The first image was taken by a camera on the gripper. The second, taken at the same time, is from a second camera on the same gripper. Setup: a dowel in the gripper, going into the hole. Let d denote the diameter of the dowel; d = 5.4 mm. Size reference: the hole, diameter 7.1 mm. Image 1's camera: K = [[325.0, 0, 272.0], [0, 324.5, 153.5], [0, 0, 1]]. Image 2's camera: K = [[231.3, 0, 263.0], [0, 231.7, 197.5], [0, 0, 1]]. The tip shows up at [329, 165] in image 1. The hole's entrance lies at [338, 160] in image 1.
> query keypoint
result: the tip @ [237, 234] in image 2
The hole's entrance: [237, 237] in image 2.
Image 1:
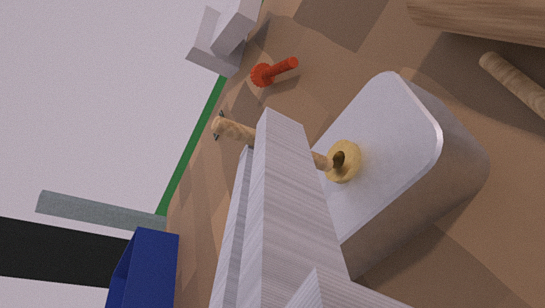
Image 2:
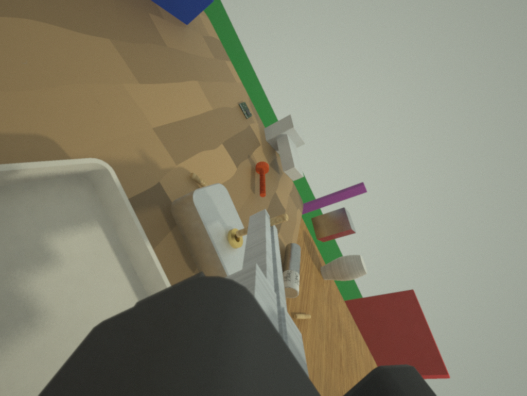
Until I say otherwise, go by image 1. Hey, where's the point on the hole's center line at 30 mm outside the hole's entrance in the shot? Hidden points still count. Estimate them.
[265, 132]
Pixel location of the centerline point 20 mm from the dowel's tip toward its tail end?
[282, 148]
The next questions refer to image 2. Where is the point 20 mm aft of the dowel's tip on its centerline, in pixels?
[258, 226]
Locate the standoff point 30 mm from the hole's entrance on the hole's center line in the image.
[269, 226]
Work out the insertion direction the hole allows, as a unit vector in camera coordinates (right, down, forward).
[-0.85, 0.34, 0.40]
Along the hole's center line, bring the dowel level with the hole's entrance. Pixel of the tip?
[235, 235]
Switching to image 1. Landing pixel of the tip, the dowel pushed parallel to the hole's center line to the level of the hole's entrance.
[333, 167]
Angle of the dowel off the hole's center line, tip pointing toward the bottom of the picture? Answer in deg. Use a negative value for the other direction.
0
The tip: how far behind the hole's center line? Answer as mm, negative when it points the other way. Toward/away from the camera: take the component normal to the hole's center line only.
0.7
